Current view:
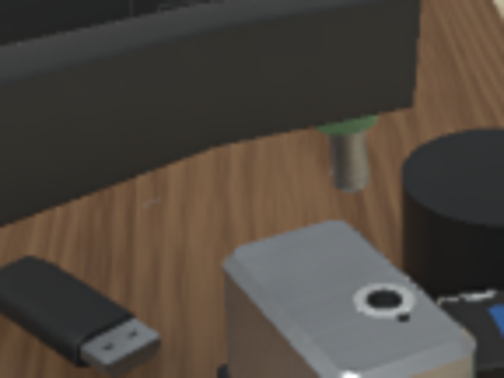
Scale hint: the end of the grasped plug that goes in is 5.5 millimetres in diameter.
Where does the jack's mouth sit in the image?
(384, 300)
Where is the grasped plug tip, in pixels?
(351, 185)
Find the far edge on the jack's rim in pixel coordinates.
(383, 289)
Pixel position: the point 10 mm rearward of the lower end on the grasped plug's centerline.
(345, 125)
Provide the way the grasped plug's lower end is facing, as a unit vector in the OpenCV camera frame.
[0.10, 0.93, 0.36]
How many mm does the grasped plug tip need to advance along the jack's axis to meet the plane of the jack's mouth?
20.9 mm
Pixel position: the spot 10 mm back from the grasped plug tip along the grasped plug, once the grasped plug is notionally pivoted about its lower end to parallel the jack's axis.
(350, 124)
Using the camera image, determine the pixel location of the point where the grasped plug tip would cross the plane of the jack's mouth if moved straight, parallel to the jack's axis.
(354, 308)
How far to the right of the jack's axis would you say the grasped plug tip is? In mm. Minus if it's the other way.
-4.6
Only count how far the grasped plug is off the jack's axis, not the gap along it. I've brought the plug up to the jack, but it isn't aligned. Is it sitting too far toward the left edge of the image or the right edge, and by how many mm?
The left edge, 4.6 mm
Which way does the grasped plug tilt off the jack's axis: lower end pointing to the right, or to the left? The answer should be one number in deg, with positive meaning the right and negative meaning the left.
4
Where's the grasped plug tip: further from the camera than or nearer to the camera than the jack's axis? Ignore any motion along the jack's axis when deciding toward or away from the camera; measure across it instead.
nearer
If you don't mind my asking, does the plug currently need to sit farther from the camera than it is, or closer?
farther
